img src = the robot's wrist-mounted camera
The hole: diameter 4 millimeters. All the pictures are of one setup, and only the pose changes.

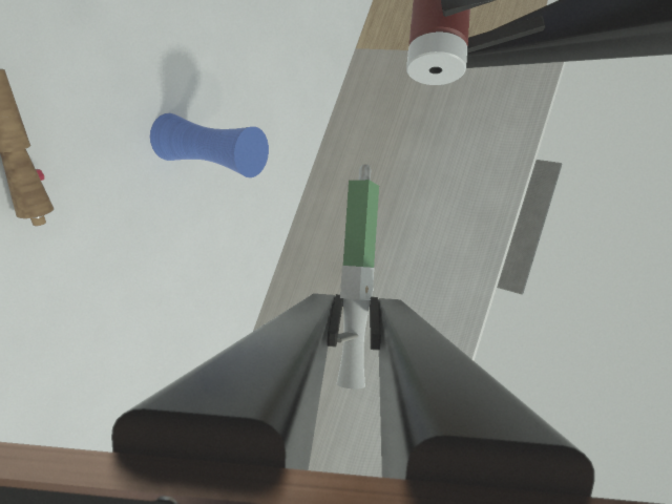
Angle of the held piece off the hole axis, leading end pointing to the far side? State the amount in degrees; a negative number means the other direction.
-7
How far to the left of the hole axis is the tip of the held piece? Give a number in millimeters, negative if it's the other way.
18.1
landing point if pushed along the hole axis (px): [375, 73]

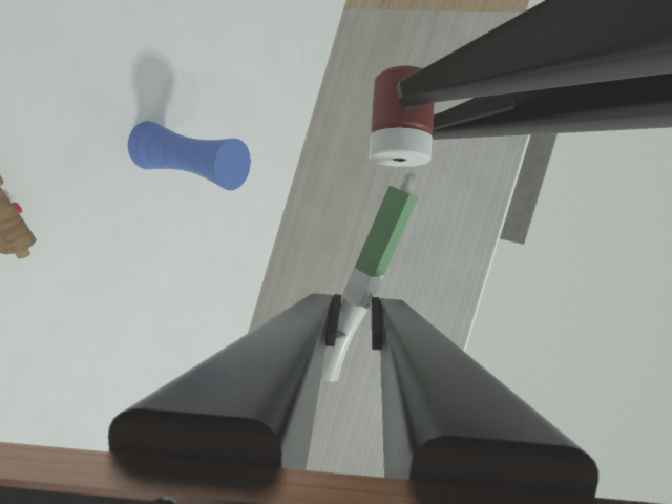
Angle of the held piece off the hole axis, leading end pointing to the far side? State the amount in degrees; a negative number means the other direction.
-11
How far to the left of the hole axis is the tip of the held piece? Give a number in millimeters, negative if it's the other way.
-3.7
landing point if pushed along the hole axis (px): [413, 158]

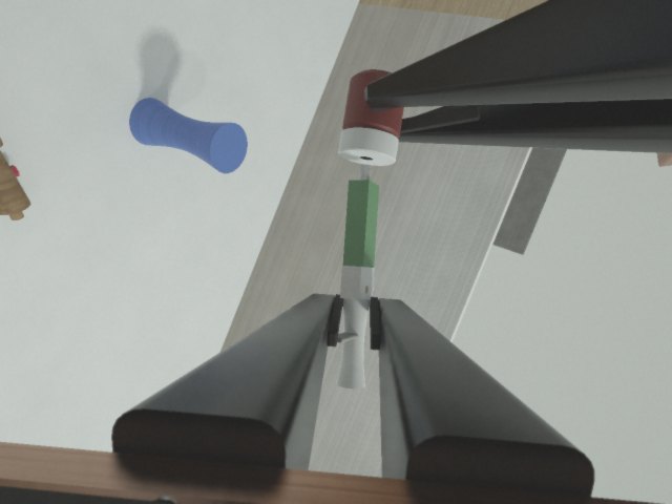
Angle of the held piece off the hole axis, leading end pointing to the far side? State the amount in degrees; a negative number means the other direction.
1
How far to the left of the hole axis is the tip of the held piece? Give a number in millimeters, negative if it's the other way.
0.0
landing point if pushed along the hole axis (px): [366, 158]

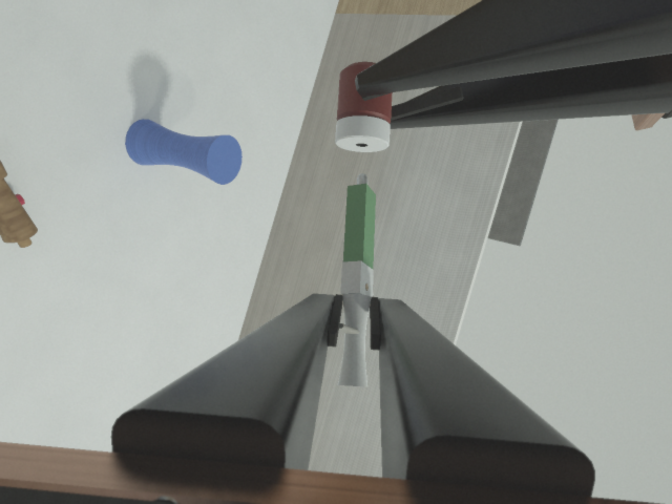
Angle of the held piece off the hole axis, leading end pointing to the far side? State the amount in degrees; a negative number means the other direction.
14
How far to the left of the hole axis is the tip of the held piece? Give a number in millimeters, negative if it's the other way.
-0.9
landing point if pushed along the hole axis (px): [364, 146]

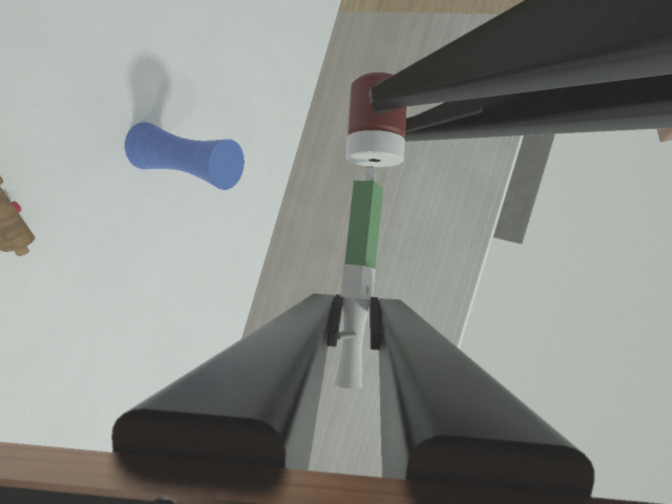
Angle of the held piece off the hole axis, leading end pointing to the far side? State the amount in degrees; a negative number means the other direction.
3
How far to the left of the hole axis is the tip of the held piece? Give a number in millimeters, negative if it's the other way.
1.0
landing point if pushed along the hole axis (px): [371, 160]

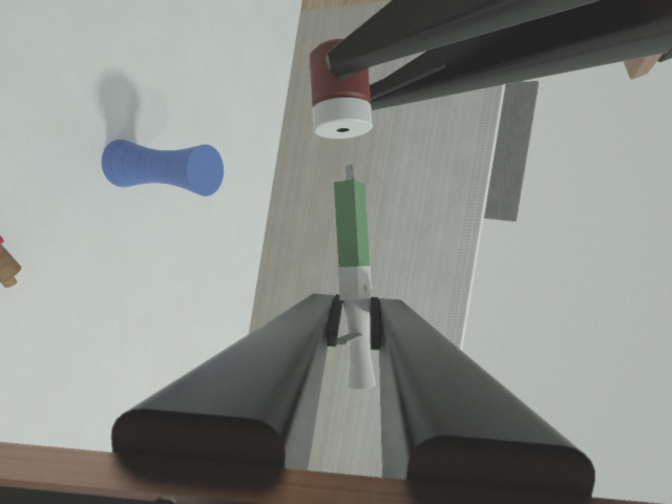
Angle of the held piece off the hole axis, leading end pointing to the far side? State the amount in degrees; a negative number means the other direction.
0
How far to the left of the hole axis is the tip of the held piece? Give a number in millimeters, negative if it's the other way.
-1.1
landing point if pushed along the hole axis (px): [346, 132]

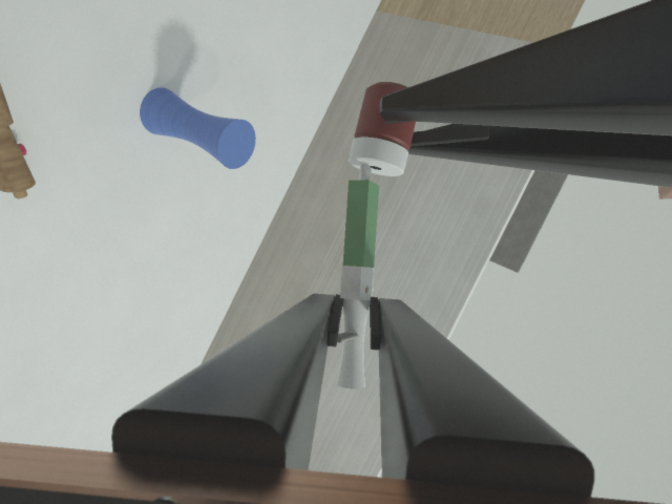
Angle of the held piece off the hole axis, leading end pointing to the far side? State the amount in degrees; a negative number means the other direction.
0
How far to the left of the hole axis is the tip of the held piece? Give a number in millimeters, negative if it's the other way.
3.1
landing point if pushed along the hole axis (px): [365, 163]

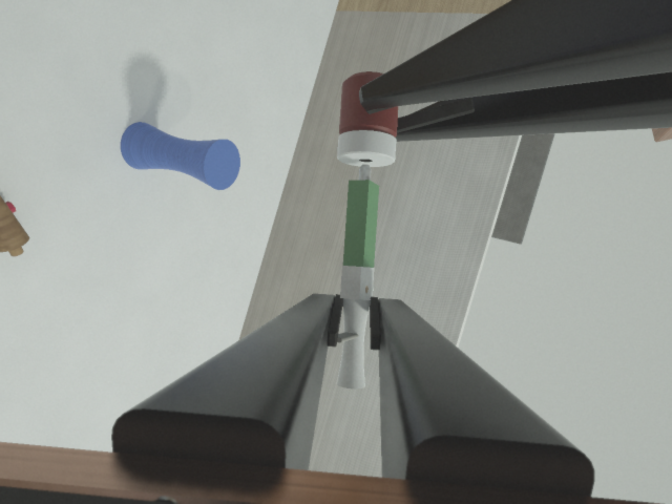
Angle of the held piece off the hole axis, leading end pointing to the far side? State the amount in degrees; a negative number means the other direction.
0
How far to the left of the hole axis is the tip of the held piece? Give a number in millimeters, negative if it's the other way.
0.0
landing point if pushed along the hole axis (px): [365, 160]
